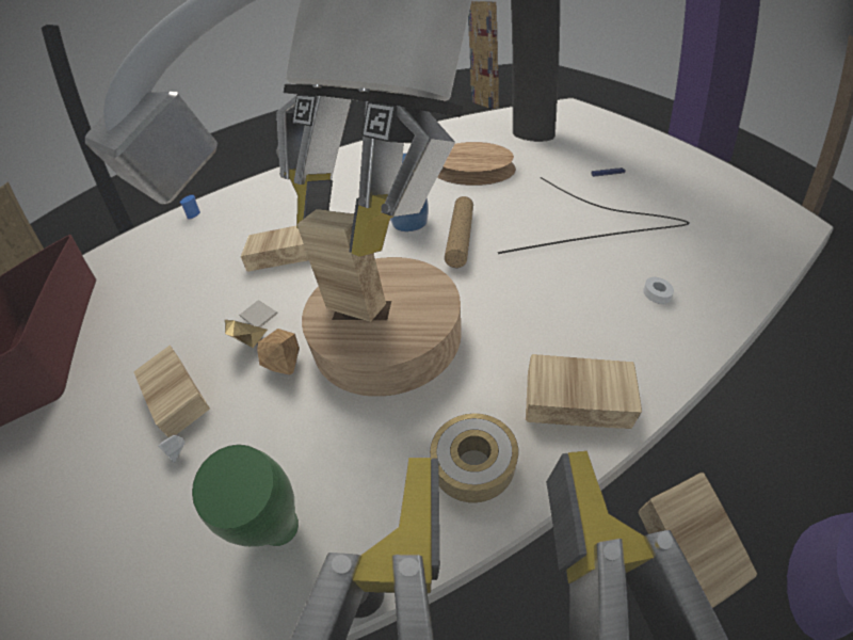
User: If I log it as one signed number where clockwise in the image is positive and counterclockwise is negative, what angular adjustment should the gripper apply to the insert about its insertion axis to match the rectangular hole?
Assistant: -23°
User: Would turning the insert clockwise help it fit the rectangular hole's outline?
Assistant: No.
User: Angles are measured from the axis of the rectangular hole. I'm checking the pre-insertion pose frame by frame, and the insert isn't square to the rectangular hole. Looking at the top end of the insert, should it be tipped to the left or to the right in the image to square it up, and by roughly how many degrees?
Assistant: To the right, about 2°
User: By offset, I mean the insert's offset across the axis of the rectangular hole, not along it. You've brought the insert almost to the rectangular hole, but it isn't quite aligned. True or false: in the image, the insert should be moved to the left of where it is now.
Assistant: False
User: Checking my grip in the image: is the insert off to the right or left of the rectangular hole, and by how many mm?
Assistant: Left, 3.2 mm
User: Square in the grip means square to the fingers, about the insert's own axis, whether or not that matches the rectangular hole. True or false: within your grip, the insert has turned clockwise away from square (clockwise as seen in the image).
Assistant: False
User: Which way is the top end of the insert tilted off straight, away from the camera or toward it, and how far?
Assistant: Away from the camera, 3 degrees
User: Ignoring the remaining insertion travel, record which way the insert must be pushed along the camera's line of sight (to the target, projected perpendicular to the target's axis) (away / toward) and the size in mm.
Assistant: Toward, 2.6 mm
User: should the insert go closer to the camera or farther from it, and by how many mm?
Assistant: closer to the camera, 2.6 mm
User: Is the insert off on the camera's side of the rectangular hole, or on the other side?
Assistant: the other side
